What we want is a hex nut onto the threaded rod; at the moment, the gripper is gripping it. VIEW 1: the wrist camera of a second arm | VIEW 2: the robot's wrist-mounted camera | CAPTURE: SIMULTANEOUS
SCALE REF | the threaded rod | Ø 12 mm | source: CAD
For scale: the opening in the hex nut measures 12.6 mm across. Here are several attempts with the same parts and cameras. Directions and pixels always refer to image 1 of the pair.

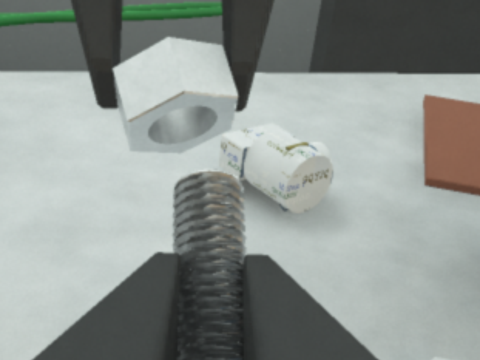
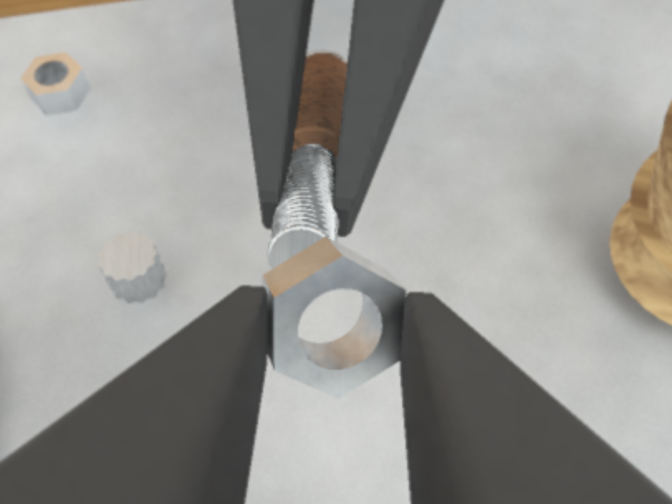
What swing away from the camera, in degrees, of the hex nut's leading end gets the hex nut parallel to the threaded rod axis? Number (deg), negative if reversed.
-11

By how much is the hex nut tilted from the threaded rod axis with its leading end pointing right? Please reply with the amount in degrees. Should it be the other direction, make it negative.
15
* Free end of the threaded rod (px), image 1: [208, 187]
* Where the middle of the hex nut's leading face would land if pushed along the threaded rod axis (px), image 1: [183, 191]

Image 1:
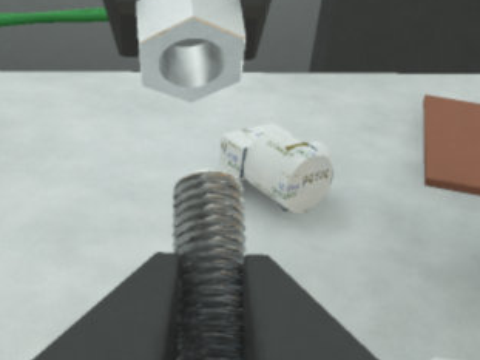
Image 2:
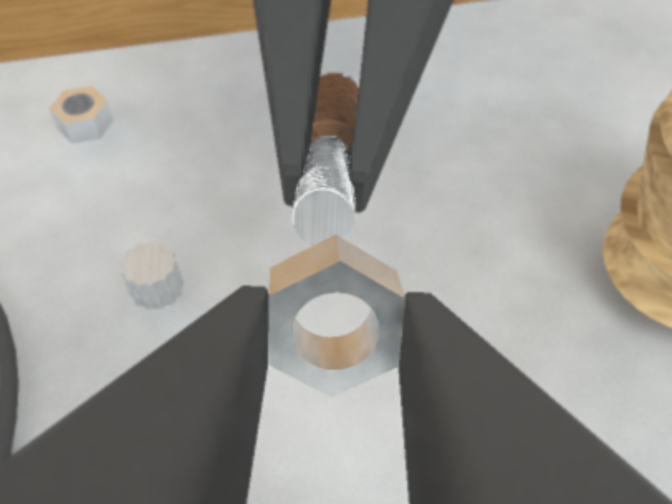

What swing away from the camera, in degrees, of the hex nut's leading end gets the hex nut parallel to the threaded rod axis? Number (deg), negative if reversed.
1

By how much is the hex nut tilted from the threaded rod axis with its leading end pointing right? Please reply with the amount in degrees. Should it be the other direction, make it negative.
4
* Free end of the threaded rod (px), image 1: [208, 187]
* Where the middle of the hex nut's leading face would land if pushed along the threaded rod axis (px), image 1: [193, 198]

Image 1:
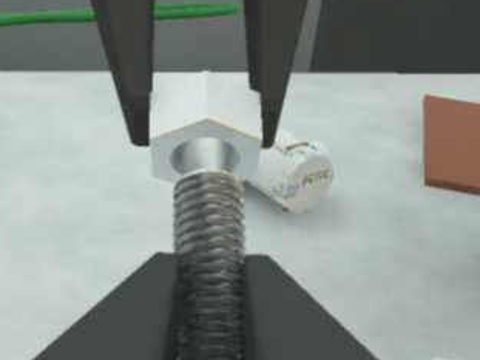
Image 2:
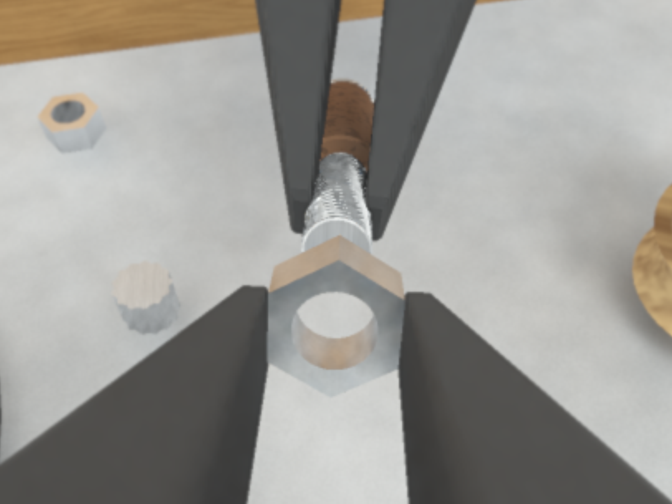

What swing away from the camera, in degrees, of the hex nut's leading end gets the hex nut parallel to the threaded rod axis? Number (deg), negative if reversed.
0

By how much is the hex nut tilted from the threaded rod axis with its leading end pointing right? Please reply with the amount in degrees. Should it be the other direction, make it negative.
0
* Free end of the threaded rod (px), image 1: [208, 187]
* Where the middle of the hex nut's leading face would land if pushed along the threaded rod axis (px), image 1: [205, 203]

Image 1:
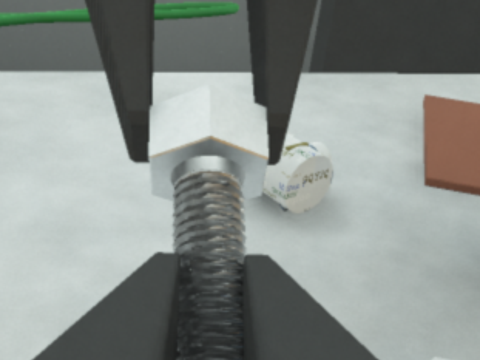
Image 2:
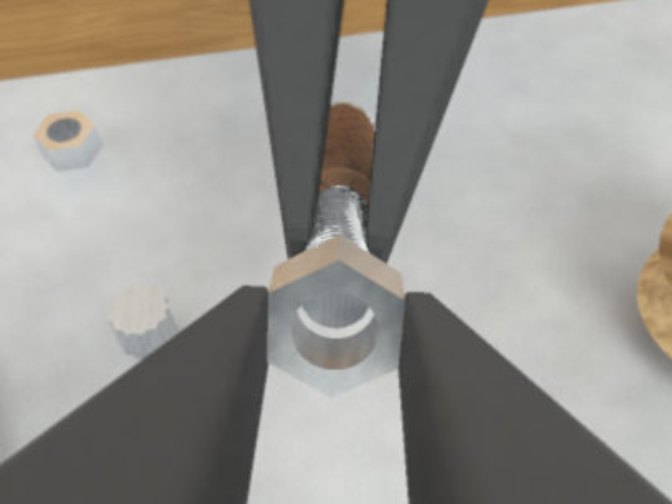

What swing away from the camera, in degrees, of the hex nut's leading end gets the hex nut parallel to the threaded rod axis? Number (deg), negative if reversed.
0

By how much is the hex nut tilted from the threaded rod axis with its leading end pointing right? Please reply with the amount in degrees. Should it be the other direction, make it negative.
0
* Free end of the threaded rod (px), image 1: [208, 187]
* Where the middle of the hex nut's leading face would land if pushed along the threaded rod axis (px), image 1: [208, 187]

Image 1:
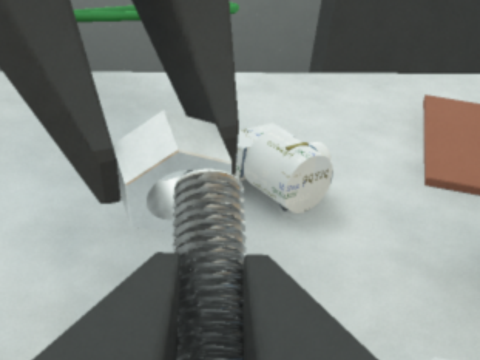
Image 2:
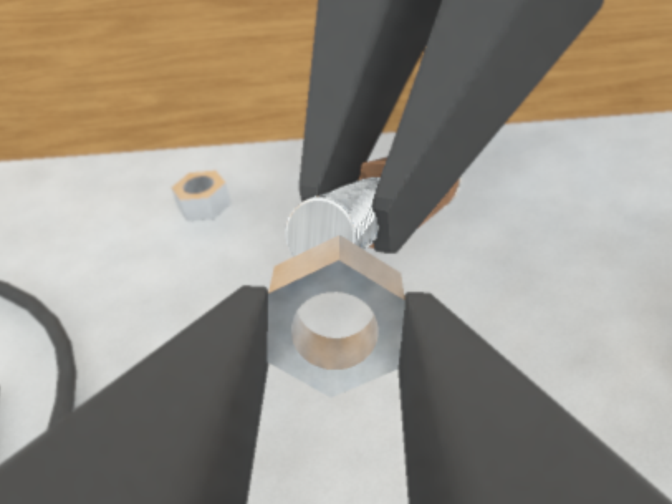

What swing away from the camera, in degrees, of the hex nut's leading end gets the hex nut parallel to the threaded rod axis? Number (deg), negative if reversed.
10

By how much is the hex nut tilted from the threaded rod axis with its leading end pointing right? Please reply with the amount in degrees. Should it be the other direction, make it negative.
15
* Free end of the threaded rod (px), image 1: [208, 187]
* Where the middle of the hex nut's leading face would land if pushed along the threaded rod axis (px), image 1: [180, 216]
